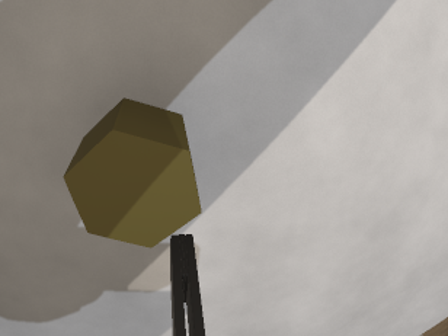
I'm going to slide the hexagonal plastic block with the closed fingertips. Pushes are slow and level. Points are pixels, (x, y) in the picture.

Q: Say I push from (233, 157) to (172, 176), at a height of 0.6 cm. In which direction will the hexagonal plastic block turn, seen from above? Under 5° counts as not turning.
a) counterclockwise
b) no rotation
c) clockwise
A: c
